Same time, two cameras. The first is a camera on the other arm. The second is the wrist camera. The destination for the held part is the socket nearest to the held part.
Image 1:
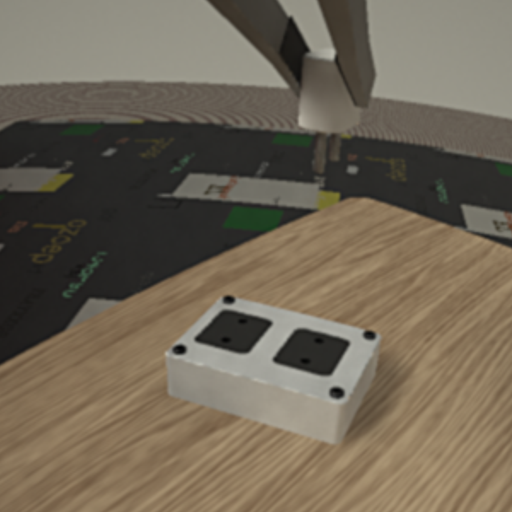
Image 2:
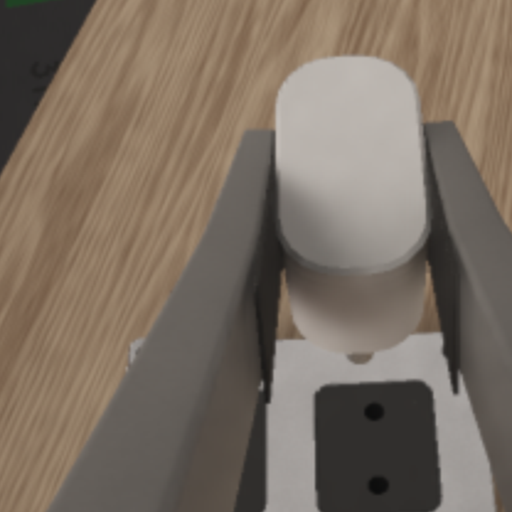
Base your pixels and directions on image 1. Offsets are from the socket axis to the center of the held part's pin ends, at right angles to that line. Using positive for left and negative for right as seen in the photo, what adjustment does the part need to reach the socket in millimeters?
-1.9 mm
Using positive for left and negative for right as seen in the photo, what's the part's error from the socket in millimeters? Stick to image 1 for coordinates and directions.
+1.9 mm
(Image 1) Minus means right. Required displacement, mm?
-1.9 mm
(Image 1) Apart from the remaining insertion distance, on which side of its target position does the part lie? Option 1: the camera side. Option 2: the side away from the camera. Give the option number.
2
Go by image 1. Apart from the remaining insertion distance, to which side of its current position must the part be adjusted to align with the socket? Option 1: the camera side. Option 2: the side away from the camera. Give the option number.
1
